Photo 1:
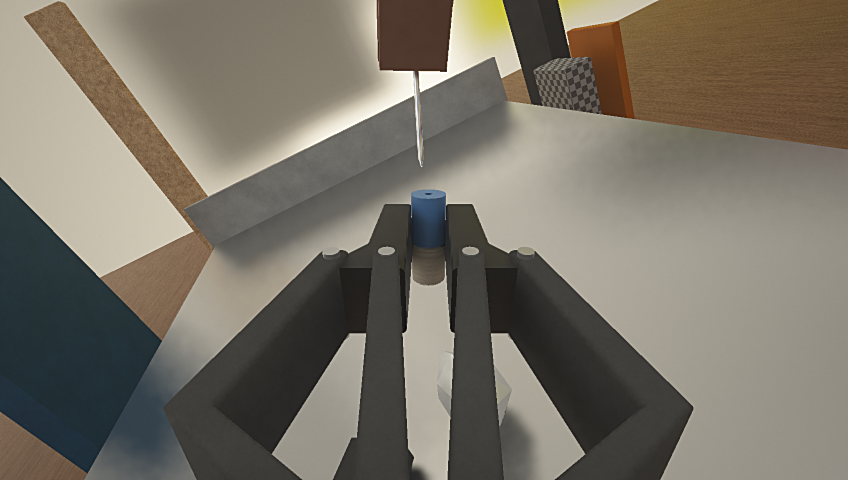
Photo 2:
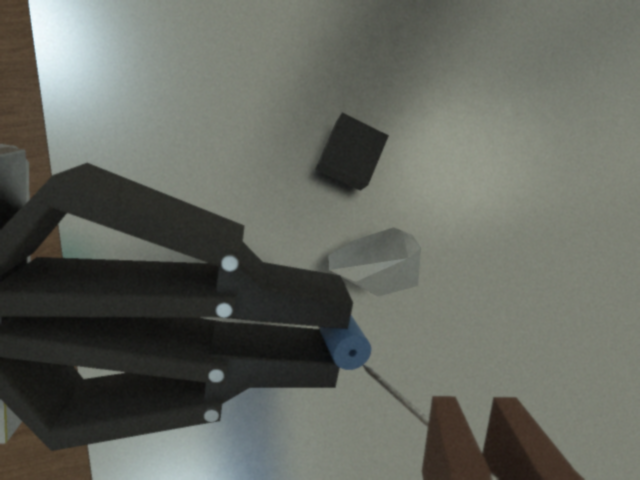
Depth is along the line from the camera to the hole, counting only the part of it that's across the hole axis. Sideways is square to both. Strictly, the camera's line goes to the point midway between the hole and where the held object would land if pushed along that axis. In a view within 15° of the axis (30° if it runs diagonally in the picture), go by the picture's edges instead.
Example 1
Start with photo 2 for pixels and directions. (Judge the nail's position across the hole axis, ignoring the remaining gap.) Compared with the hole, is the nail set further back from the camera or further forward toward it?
Further forward
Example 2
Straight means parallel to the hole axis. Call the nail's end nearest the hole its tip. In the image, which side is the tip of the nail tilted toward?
Left
